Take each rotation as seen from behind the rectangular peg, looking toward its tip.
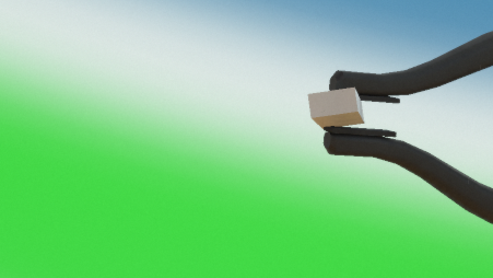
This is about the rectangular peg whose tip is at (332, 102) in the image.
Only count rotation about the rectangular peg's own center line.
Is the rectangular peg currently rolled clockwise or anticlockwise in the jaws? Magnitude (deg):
15 degrees clockwise
